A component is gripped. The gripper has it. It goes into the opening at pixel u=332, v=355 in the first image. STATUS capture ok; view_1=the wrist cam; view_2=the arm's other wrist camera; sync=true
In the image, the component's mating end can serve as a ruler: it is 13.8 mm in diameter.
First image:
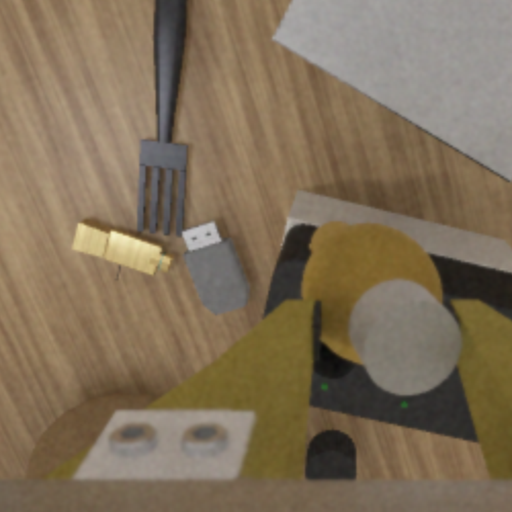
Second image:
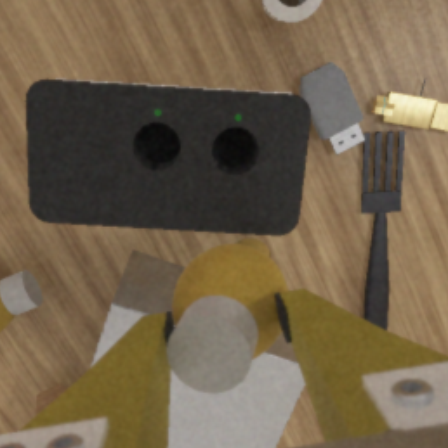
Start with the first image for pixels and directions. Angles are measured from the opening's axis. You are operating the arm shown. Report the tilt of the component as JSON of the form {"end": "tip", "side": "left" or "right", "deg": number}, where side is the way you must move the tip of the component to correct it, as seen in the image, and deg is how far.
{"end": "tip", "side": "right", "deg": 12}

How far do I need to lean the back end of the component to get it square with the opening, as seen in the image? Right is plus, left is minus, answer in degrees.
-12°

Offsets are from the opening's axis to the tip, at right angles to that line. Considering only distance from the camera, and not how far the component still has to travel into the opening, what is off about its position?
It is too close to the camera

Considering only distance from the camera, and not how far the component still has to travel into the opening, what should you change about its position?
Move it farther from the camera
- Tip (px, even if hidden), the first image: x=334, y=244
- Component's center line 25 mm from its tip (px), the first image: x=354, y=270
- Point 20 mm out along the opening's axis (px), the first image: x=331, y=386
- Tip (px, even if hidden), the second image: x=250, y=257
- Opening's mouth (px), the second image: x=235, y=151
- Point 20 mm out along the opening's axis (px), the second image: x=240, y=158
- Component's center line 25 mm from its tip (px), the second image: x=239, y=282
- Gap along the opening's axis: 1.8 mm
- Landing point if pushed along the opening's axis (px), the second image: x=249, y=256
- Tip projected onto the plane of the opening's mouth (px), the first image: x=334, y=242

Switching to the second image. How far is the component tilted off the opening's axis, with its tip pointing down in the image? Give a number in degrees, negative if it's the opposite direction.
-2

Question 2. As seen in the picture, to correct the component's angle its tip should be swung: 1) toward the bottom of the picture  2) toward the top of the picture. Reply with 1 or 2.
1
